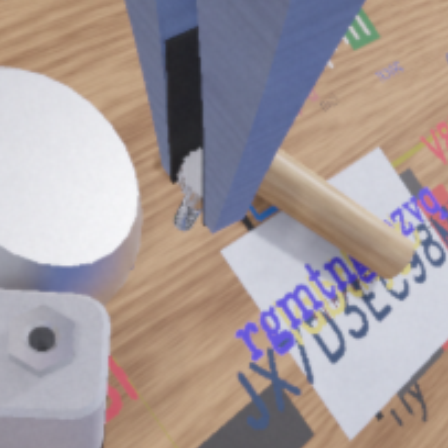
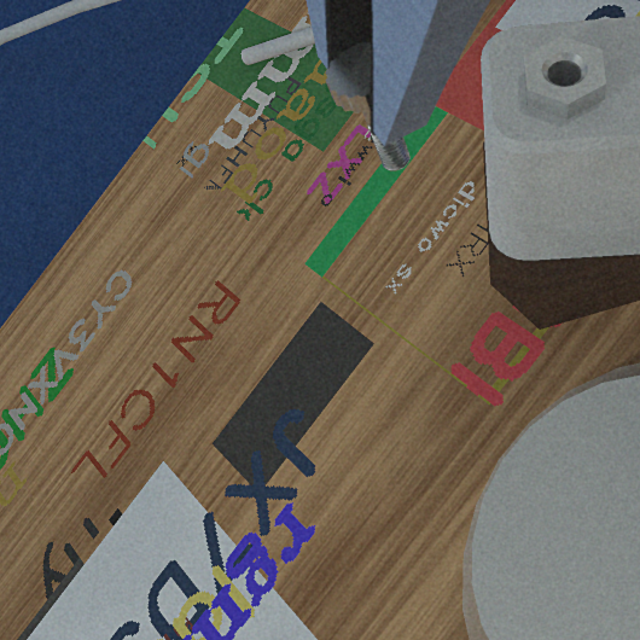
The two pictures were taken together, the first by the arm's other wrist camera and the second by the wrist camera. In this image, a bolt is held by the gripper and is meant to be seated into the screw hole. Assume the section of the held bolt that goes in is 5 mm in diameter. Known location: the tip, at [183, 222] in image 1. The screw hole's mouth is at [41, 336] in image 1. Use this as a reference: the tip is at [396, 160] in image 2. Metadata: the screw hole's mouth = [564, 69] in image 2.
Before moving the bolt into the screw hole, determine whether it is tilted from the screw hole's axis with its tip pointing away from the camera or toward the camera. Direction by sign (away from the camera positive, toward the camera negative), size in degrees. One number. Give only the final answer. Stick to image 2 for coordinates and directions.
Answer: -4
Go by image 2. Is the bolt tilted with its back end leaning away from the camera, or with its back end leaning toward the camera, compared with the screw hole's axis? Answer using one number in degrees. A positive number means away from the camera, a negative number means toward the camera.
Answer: 4
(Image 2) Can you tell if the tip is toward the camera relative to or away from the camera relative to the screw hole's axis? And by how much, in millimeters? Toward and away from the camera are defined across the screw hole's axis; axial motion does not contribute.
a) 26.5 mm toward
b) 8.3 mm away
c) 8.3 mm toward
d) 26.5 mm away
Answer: a
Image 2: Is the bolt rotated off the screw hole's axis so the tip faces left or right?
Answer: Right
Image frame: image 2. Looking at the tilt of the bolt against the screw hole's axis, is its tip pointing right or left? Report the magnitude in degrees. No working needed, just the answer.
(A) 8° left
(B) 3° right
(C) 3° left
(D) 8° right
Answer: D
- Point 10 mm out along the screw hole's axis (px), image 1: [39, 317]
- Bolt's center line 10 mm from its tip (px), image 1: [194, 201]
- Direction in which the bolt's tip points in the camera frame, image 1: [-0.26, 0.31, 0.92]
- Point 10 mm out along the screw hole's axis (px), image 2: [566, 31]
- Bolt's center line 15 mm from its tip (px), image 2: [373, 99]
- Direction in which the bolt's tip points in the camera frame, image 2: [0.27, 0.54, 0.80]
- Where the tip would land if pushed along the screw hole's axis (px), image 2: [401, 195]
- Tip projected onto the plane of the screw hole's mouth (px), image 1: [178, 245]
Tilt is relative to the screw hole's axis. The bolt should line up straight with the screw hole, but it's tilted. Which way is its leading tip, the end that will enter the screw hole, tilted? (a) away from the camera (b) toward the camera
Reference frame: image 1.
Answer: a
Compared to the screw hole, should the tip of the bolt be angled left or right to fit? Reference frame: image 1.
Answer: Right.
